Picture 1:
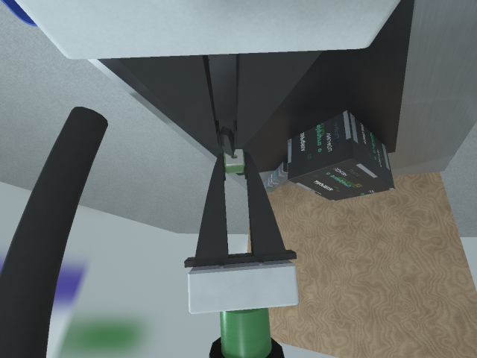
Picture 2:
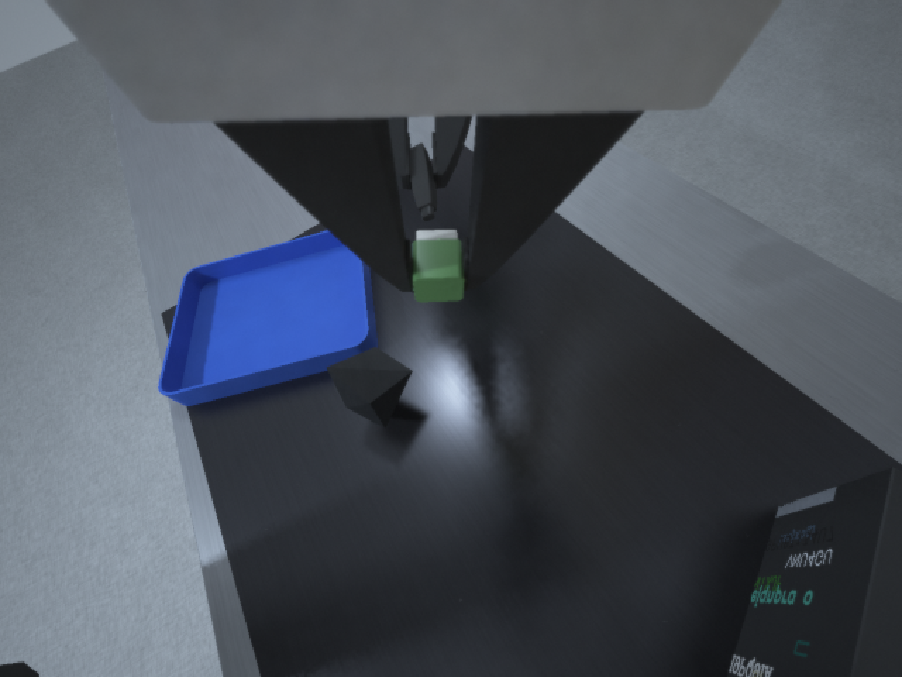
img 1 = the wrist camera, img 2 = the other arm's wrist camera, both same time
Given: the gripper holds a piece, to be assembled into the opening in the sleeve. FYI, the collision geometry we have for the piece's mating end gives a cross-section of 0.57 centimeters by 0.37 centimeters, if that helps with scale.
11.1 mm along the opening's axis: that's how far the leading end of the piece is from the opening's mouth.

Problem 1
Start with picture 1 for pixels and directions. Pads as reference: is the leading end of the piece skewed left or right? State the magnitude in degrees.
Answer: Right, 5°
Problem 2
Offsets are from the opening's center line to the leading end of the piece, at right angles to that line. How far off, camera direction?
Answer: 2 mm too close to the camera.
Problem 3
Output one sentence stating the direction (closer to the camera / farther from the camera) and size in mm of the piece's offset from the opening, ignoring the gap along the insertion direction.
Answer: The piece is 2 mm closer to the camera.
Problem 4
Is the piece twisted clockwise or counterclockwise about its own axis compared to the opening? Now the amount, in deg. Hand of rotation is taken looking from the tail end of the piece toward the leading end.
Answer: Hard to tell from this view: somewhere between 38° clockwise and 0°. I'd look again from closer, or from another side.
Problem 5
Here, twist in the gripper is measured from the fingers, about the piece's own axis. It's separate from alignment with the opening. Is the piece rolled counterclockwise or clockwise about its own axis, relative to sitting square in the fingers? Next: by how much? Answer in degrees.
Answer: Can't tell exactly from this view: probably between 37° clockwise and 2° counterclockwise. A closer look or another angle would help.
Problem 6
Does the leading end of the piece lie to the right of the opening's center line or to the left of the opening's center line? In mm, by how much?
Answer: Left, 3 mm
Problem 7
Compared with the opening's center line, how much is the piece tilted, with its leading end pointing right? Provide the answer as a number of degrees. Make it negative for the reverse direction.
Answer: 5
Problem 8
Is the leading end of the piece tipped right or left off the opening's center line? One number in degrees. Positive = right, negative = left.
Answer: 5
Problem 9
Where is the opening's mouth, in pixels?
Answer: [234, 156]
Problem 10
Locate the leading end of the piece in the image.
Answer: [231, 154]
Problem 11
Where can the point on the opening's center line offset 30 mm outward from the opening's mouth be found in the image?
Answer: [234, 142]
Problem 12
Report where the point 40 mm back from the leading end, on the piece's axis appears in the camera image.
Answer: [225, 132]
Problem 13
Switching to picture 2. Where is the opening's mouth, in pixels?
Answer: [436, 241]
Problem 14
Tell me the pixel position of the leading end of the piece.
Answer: [428, 217]
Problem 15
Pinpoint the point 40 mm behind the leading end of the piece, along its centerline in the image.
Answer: [419, 152]
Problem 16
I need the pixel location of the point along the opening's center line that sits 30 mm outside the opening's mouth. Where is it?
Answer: [434, 188]
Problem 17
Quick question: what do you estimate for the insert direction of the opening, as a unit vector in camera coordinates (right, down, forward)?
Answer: [0.05, 0.90, -0.43]
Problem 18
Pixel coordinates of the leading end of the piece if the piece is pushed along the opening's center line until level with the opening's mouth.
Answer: [429, 238]
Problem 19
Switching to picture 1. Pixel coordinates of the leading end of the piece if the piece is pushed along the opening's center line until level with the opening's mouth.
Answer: [231, 158]
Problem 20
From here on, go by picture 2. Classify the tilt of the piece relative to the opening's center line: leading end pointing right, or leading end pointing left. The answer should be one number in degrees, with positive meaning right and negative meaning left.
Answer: 5
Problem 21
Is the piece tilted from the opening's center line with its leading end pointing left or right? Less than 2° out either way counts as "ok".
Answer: Right
